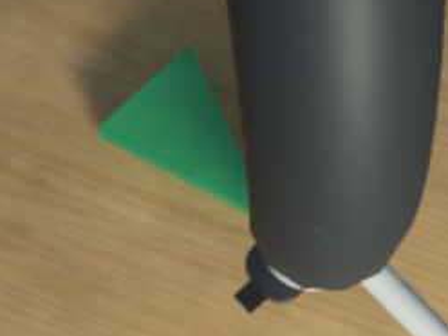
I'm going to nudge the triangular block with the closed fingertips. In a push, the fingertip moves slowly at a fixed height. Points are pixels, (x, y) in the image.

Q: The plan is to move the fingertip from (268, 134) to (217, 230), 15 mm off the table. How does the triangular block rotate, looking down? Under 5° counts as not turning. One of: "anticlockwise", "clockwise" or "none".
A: clockwise
